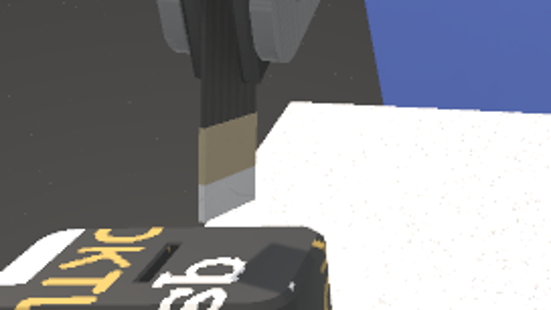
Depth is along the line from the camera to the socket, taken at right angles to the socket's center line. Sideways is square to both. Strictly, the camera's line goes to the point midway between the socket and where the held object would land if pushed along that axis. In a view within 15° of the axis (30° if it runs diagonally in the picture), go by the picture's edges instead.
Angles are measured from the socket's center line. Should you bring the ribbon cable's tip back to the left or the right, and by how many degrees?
The right, 7.5°
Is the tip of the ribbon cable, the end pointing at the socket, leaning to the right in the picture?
No
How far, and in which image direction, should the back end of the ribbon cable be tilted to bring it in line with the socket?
7.5° to the left
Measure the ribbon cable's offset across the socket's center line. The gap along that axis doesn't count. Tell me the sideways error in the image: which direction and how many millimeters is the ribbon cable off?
Right, 7.4 mm
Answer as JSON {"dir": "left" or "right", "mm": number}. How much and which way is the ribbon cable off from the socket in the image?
{"dir": "right", "mm": 7.4}
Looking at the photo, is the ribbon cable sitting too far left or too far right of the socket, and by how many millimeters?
Too far right, 7.4 mm
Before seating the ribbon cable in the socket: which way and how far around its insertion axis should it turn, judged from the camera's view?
counterclockwise 18.5°
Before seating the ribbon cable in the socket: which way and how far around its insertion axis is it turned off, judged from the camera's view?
clockwise 18.5°
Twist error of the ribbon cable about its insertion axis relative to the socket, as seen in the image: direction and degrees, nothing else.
clockwise 18.5°
